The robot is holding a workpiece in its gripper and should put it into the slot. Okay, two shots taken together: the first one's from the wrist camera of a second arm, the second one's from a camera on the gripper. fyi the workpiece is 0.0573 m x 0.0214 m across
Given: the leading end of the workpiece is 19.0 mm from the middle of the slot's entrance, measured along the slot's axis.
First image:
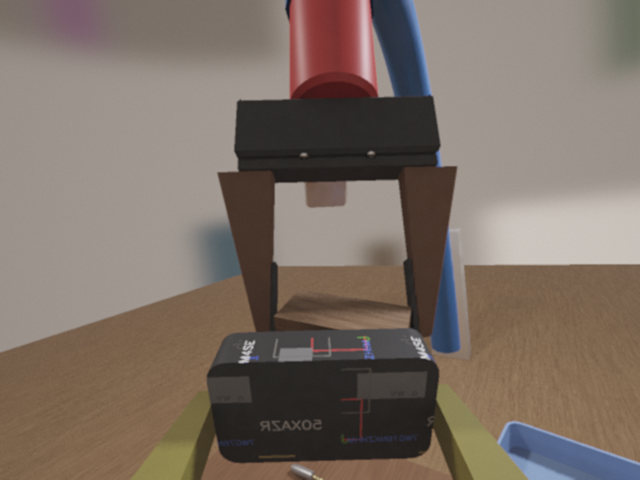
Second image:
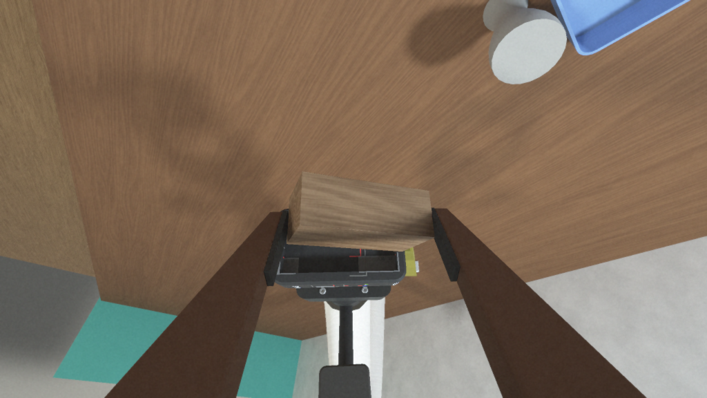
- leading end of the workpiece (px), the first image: [334, 349]
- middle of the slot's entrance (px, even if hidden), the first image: [323, 371]
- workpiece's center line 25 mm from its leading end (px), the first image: [350, 319]
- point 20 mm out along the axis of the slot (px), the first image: [322, 336]
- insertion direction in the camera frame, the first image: [0.01, 0.32, -0.95]
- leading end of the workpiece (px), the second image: [348, 226]
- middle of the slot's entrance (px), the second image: [338, 247]
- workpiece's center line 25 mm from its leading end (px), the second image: [369, 208]
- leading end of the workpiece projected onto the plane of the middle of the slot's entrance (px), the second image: [348, 236]
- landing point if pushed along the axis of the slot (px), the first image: [337, 383]
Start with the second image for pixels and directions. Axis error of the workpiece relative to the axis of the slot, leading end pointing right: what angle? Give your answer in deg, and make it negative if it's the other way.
-21
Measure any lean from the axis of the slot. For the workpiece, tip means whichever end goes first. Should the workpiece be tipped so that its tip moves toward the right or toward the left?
Its tip should move toward the right.
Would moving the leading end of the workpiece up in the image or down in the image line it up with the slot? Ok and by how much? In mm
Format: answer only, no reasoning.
down, 6.1 mm
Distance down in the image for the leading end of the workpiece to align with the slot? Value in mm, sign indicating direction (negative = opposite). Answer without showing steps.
6.1
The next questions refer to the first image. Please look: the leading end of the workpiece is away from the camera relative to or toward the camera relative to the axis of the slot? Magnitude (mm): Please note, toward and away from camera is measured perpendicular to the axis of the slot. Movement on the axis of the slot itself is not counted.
away, 6.2 mm
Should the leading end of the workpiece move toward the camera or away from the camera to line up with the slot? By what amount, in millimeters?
toward, 6.2 mm
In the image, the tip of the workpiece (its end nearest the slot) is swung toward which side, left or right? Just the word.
left
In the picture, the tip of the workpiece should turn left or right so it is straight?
right
